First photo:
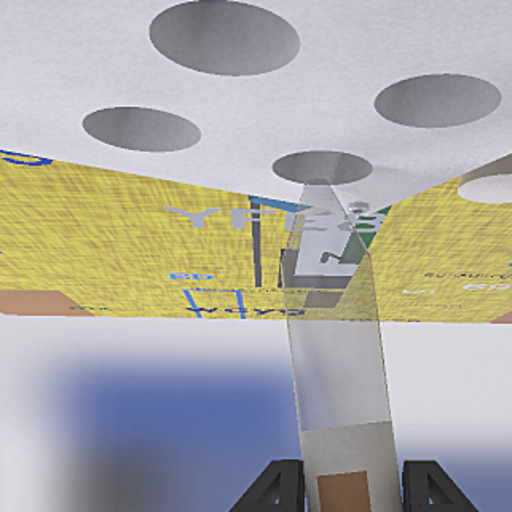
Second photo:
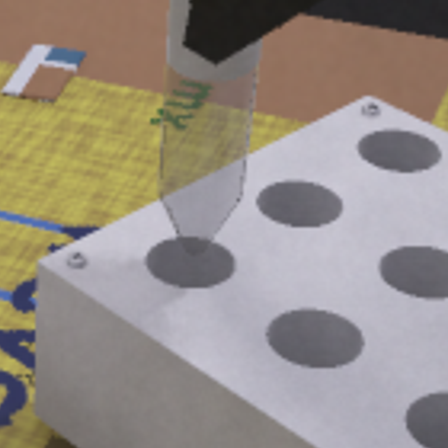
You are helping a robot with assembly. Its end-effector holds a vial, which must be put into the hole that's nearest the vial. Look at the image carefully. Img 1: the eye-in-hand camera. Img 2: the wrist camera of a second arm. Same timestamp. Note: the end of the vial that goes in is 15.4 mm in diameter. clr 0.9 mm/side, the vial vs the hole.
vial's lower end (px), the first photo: [316, 182]
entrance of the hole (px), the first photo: [322, 169]
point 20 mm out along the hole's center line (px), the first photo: [322, 284]
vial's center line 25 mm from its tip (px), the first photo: [333, 327]
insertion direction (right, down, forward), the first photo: [0.00, -1.00, 0.08]
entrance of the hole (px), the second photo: [190, 262]
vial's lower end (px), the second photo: [194, 248]
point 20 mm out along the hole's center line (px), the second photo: [201, 169]
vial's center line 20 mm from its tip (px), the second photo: [202, 161]
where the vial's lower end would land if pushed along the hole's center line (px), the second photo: [193, 259]
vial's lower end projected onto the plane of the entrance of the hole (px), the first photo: [316, 168]
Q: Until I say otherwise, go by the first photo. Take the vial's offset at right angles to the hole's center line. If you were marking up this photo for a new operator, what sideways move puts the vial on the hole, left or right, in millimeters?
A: Right, 1 mm
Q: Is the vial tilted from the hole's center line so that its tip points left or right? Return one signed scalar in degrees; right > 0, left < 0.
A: -7
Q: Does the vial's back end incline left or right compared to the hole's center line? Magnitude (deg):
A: 7 deg right
